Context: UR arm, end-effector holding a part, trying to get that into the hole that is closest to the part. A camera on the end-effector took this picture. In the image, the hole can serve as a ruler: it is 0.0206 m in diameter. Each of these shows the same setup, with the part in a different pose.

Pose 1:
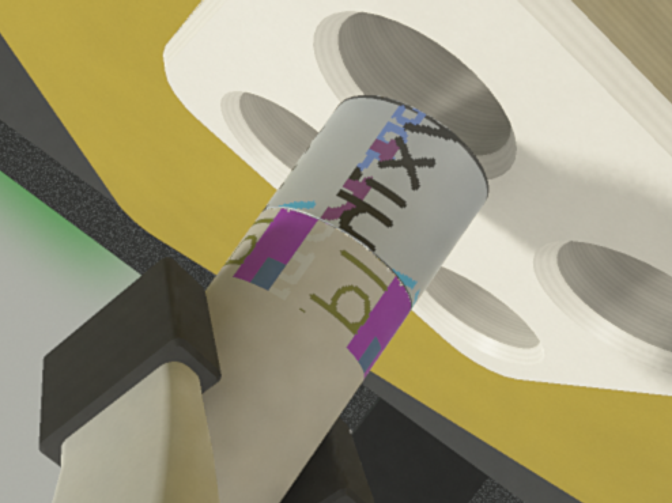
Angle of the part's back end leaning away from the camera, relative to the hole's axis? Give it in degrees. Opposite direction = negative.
-2.9

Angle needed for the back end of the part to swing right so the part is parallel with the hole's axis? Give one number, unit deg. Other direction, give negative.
-2.7

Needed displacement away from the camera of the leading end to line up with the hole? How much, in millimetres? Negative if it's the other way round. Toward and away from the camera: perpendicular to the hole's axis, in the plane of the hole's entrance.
-3.2

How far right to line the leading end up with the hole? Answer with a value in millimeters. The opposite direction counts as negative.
-3.4
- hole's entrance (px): (410, 100)
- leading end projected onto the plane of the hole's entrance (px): (428, 131)
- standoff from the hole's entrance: 3.0 mm

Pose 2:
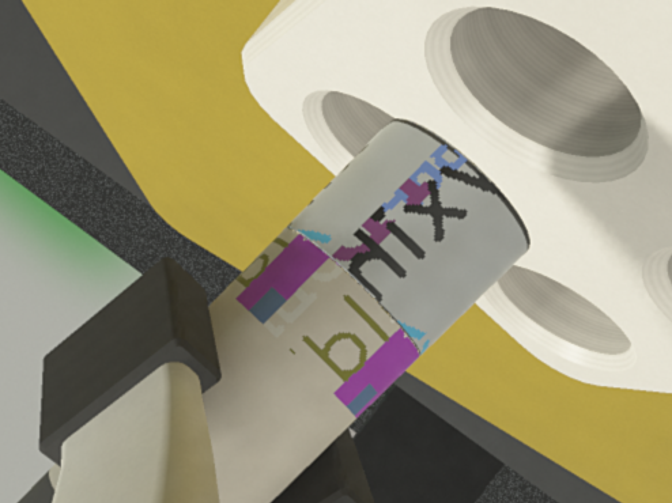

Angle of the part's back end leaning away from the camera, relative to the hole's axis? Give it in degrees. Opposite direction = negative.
+9.1

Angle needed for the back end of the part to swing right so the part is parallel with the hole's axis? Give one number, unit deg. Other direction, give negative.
+7.6

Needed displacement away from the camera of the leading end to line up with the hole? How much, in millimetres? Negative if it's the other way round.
+0.2

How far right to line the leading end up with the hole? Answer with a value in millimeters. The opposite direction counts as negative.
+0.4
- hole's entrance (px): (529, 99)
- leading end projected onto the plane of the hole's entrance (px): (527, 96)
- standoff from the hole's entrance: 10.9 mm

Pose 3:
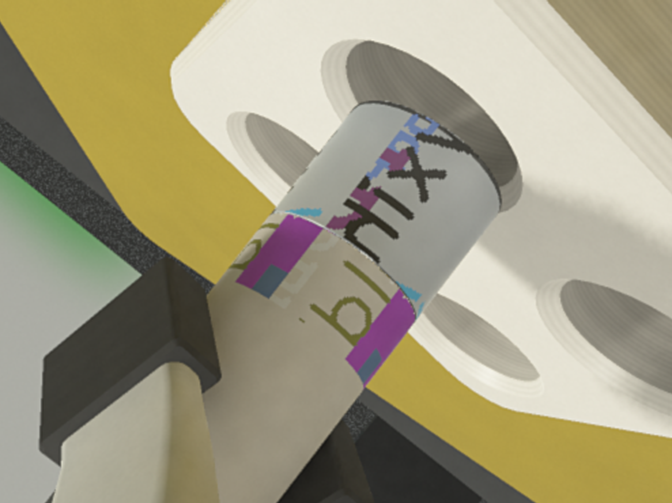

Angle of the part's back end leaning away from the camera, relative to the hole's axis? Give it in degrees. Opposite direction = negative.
+0.2

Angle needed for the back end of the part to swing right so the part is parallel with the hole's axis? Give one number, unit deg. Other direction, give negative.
-2.2

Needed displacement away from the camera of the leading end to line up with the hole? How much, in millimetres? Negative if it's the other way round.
-2.9

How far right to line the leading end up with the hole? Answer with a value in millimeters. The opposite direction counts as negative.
-2.5
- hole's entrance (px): (416, 131)
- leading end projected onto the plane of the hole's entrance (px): (428, 156)
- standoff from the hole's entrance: 0.5 mm

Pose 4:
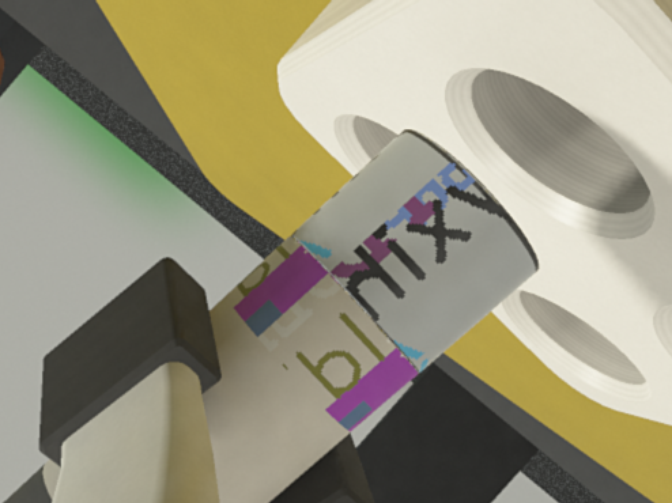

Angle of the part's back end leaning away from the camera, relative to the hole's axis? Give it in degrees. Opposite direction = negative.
+9.0

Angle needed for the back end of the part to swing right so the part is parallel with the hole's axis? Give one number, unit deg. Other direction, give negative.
+7.4

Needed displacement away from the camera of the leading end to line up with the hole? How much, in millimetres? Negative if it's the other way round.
+4.9

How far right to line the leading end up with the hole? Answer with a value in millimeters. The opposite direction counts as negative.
+2.5
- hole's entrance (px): (543, 156)
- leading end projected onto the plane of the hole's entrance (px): (537, 124)
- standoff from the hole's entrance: 9.1 mm

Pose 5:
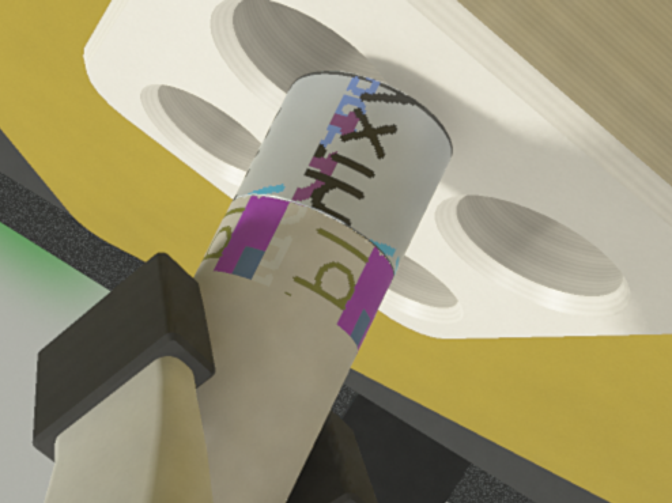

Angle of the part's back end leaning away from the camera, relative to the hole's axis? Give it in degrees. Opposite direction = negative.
-2.1

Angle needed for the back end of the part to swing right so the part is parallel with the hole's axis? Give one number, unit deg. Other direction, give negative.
-6.6

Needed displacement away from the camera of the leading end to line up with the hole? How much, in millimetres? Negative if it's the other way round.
+5.1

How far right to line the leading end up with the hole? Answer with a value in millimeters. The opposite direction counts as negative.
-8.7
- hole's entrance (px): (302, 76)
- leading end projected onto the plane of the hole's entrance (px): (382, 103)
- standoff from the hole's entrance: 2.5 mm

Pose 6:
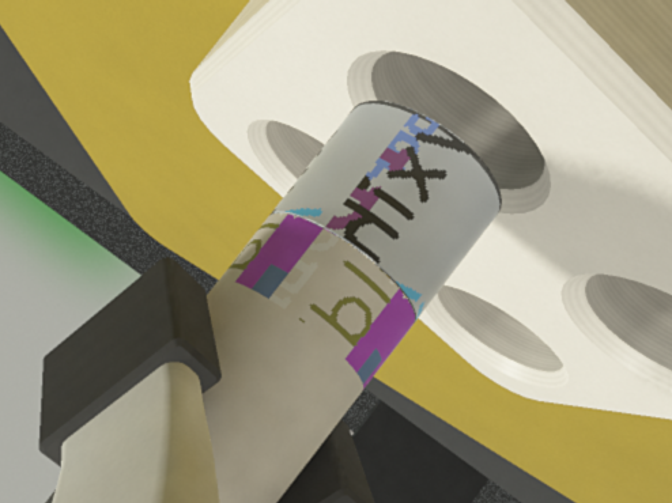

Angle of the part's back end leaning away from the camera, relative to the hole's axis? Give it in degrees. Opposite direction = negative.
0.0

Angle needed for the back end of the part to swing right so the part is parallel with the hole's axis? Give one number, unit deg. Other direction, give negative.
0.0

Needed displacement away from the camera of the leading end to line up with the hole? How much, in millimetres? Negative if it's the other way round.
0.0

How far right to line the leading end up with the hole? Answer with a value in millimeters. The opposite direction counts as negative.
0.0
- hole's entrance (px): (443, 136)
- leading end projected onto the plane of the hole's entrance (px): (443, 136)
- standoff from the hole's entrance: 3.2 mm

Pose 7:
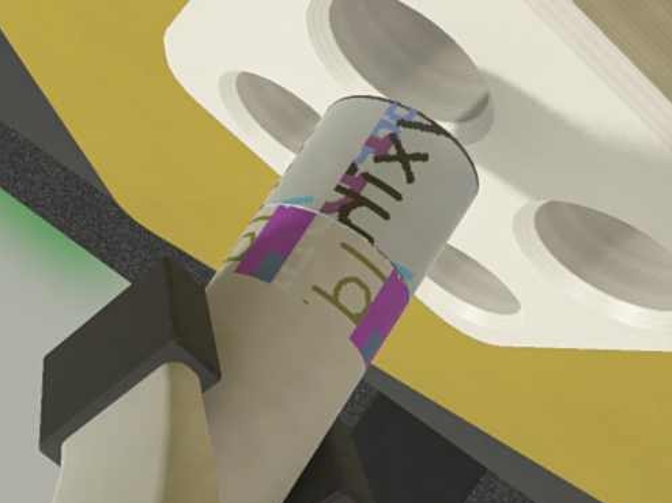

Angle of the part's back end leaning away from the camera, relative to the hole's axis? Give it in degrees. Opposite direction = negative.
-5.9

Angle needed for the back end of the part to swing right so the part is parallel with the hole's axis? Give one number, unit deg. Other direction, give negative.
-3.6

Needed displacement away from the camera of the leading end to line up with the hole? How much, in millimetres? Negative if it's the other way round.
+2.5

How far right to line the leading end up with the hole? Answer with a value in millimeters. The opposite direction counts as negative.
-5.8
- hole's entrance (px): (396, 70)
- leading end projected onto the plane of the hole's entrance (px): (446, 93)
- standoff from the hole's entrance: 8.3 mm

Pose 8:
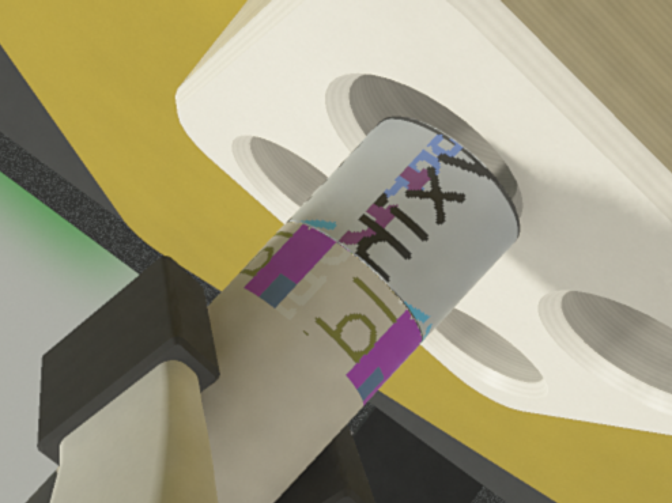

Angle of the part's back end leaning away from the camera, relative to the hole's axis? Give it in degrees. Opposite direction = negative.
+1.4

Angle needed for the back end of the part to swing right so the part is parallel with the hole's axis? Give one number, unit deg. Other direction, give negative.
+5.1

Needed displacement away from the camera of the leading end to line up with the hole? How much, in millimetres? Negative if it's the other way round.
+2.6

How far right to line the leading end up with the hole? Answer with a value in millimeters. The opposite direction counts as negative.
-3.8
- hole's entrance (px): (419, 156)
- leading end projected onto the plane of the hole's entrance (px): (456, 169)
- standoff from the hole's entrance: 1.4 mm
